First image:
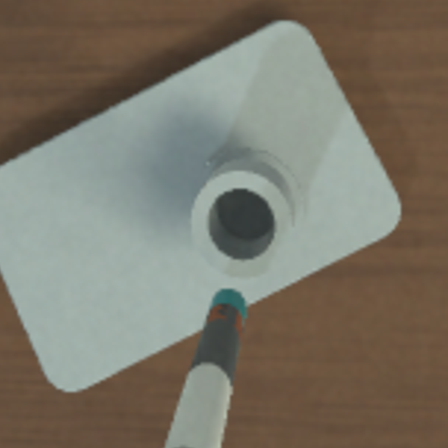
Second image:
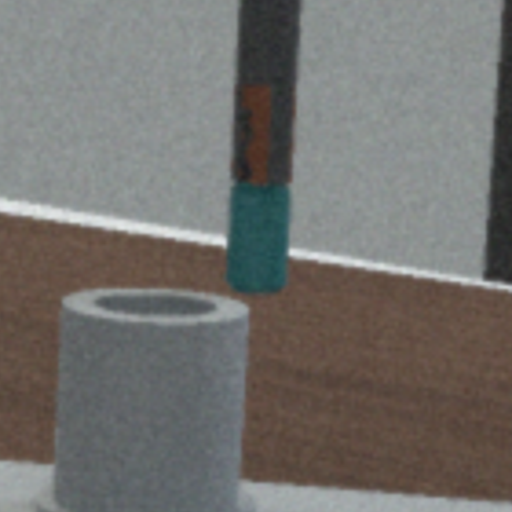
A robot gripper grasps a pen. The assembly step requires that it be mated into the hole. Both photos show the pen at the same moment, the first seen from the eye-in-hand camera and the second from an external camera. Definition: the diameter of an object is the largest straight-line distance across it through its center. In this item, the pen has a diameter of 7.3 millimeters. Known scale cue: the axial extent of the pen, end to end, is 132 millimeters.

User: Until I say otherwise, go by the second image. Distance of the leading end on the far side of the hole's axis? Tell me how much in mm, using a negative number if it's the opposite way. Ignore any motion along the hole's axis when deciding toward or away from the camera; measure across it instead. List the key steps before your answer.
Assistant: Leading end at (255, 291), hole at (155, 304)
Gap along the axis ≈ 0.2 mm
Pushed straight in, it lands at (255, 292)
Its miss has a component of 17.6 px away from the camera
Scale that way ≈ 1.53 px/mm
Offset = 17.6 / 1.53 = 11.5 mm
Final answer: 11.5
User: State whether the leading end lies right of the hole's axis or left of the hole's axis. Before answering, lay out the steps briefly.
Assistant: Leading end at (255, 291), hole at (155, 304)
Gap along the axis ≈ 0.2 mm
Pushed straight in, it lands at (255, 292)
Its miss has a component of 98.9 px right
Scale that way ≈ 8.63 px/mm
Offset = 98.9 / 8.63 = 11.5 mm
Final answer: right
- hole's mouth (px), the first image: (241, 224)
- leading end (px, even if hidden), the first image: (229, 305)
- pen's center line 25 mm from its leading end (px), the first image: (220, 340)
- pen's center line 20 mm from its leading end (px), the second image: (264, 123)
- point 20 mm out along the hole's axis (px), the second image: (164, 129)
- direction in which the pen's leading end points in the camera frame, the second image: [-0.05, 0.99, 0.11]
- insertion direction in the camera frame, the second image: [-0.06, 0.99, 0.12]
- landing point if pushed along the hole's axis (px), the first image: (229, 305)
